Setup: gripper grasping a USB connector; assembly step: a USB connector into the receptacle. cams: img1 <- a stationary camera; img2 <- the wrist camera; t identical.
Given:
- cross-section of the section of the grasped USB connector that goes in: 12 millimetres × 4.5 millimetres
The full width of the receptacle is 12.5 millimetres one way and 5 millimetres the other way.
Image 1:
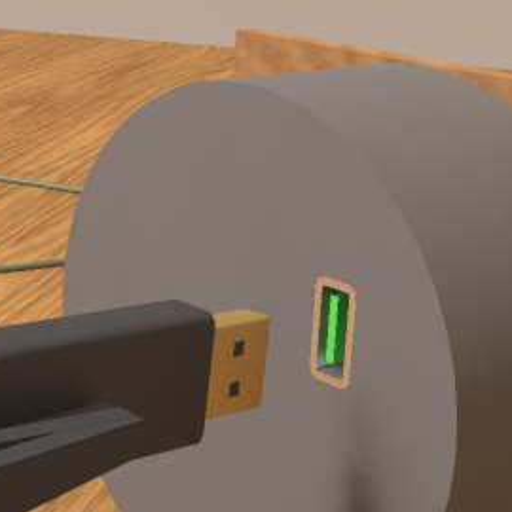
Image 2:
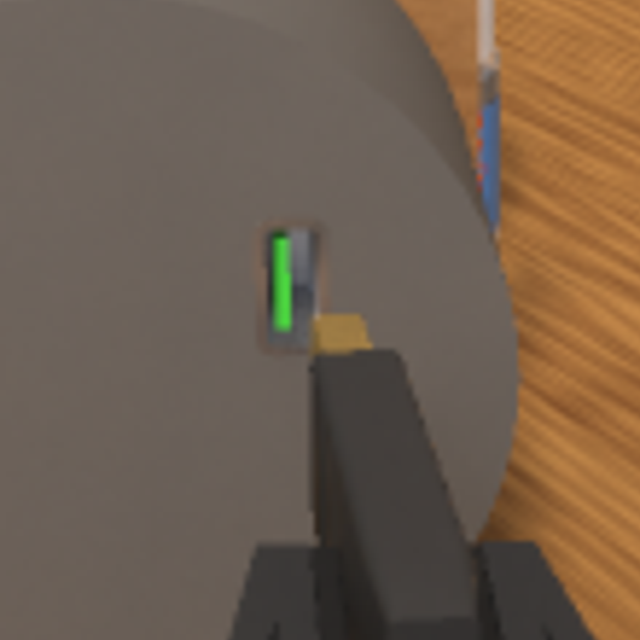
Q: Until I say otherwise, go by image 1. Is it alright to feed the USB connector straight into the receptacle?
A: Not yet. Tilt the USB connector's back end 5° away from the camera, pivoting on its tip. Move the USB connector 1 mm up in the image and 3 mm away from the camera. Then slide it straight in.
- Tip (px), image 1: (253, 357)
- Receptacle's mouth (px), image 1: (332, 332)
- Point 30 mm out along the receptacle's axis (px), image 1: (165, 373)
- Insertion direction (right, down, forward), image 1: [0.81, -0.12, 0.57]
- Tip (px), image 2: (337, 375)
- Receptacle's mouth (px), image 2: (292, 288)
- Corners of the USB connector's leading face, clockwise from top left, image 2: (311, 314), (361, 312), (363, 435), (313, 437)
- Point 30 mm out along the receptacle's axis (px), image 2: (307, 457)
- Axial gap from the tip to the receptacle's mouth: 18 mm
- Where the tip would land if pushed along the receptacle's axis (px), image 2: (325, 279)
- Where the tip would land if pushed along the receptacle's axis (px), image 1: (351, 333)
